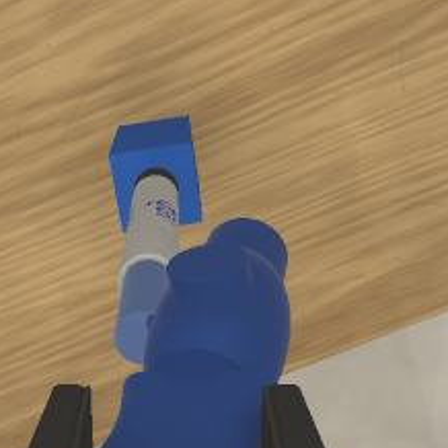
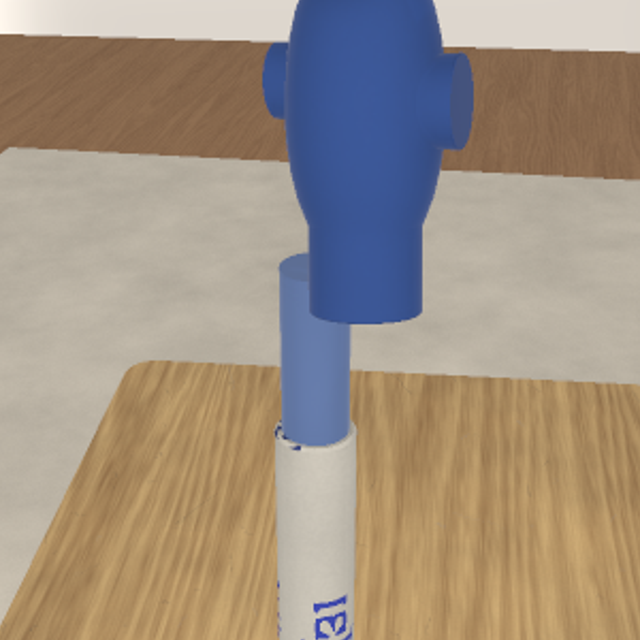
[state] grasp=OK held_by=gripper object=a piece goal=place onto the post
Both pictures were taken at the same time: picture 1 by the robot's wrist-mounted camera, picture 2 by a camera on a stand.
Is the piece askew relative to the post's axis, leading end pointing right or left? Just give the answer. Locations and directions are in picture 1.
right
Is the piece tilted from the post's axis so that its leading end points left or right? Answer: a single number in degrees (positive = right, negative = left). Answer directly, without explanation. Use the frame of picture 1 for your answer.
13
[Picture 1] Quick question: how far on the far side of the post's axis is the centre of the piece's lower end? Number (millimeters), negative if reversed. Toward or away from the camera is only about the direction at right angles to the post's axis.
-19.9
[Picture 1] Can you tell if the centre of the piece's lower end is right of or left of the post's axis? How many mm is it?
right, 22.5 mm
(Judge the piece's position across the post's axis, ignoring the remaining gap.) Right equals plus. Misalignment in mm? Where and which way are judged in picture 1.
22.5 mm
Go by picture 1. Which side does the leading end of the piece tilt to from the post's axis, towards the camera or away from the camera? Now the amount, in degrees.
towards, 7°
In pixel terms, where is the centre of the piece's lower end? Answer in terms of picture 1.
x=246, y=255
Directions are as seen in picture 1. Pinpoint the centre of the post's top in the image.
x=143, y=338
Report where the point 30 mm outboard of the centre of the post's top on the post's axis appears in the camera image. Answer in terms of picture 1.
x=137, y=405
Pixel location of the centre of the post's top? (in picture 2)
x=315, y=266
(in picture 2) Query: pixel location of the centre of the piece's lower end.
x=365, y=312
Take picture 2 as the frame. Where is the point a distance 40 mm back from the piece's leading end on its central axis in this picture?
x=364, y=46
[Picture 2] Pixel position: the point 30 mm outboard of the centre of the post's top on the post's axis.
x=314, y=103
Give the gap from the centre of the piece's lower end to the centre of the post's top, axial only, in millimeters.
5.5 mm
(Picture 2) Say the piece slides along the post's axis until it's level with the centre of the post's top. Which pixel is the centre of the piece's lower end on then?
x=364, y=344
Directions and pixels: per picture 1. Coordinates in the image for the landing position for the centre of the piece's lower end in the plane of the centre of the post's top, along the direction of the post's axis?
x=244, y=247
